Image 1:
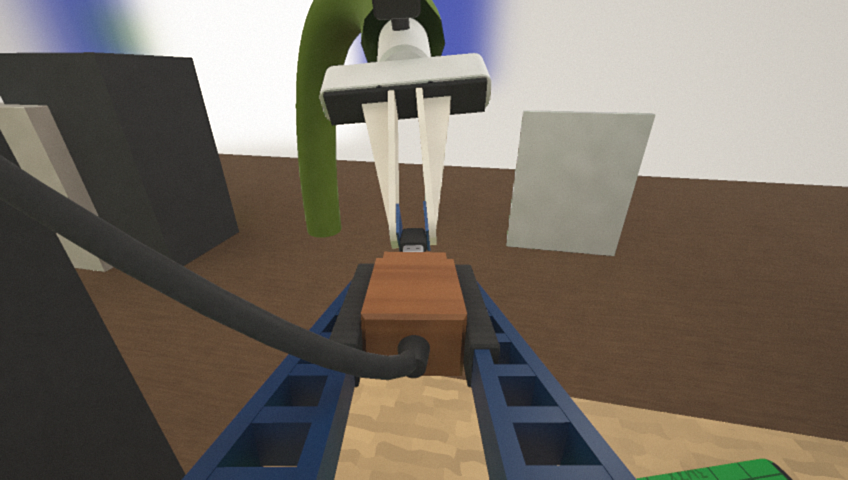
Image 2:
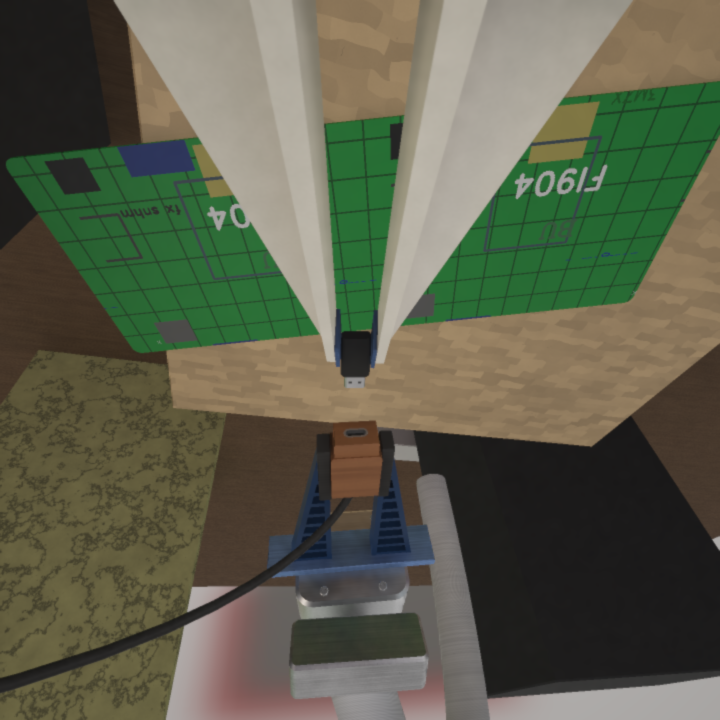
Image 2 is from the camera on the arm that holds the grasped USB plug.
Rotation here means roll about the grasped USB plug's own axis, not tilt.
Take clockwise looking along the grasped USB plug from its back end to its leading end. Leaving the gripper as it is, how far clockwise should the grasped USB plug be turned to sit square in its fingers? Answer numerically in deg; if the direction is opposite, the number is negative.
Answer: 3.9

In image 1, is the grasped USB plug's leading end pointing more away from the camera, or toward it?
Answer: Toward

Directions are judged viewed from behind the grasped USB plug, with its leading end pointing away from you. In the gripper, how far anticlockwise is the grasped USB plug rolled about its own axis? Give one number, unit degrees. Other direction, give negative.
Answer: 3.9

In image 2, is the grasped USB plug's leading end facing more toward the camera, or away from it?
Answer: Away
